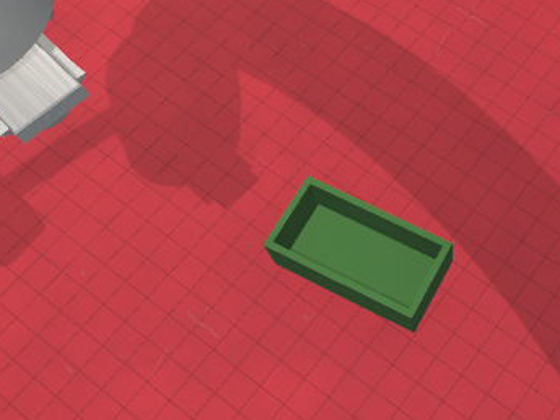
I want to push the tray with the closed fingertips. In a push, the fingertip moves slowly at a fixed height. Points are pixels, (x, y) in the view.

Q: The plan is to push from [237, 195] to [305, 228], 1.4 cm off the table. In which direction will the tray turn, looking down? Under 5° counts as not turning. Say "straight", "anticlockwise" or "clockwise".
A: straight
